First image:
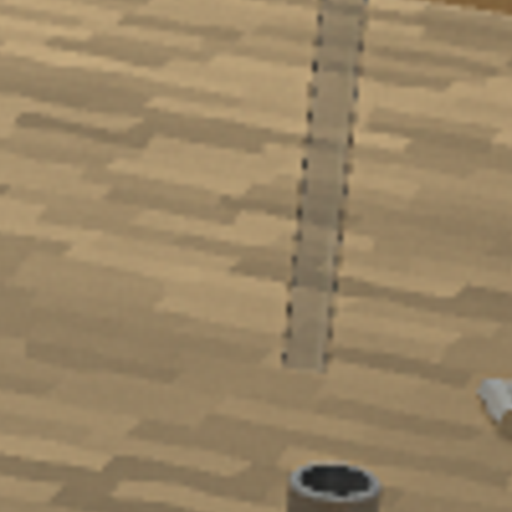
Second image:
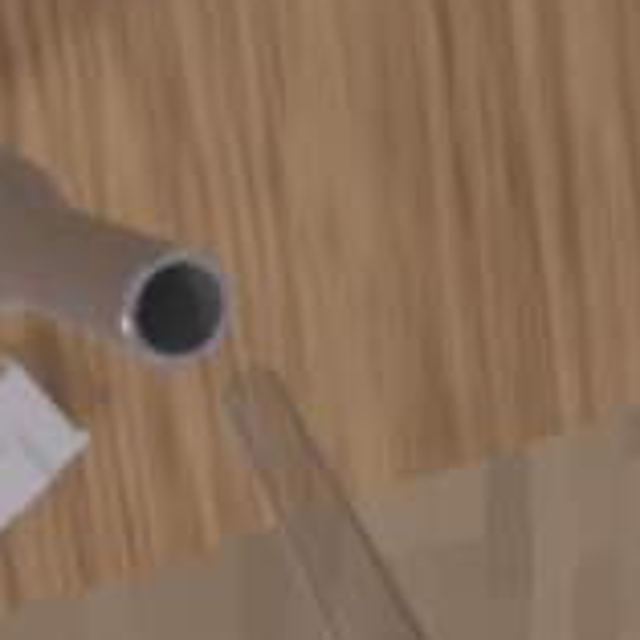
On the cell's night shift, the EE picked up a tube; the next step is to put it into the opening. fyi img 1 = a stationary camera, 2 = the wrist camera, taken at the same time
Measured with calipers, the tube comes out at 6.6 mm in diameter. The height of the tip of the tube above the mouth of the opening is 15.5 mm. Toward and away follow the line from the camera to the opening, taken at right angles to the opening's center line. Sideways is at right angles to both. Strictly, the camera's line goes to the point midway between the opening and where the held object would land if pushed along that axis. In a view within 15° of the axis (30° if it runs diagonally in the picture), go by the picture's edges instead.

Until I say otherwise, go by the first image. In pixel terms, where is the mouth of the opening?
(335, 480)
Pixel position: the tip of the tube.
(304, 370)
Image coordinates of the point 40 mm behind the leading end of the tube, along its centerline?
(335, 83)
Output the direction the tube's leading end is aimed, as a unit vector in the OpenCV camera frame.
[-0.11, 0.99, 0.07]
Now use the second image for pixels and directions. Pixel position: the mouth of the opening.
(179, 309)
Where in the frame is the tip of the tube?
(253, 397)
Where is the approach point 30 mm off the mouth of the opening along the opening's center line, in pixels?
(338, 373)
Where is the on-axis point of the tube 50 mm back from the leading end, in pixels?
(367, 618)
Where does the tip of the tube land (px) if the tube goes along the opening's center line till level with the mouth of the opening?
(178, 362)
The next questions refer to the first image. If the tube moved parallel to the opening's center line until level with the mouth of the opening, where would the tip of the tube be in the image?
(295, 471)
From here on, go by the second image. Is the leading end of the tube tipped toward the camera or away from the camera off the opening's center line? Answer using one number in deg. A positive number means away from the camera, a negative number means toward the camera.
16
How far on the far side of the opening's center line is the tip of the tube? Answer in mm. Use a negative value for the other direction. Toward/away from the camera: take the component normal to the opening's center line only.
2.6
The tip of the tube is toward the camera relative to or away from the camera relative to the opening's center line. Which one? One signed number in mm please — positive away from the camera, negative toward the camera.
2.6
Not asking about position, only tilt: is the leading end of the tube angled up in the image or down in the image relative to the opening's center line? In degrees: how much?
up, 13°
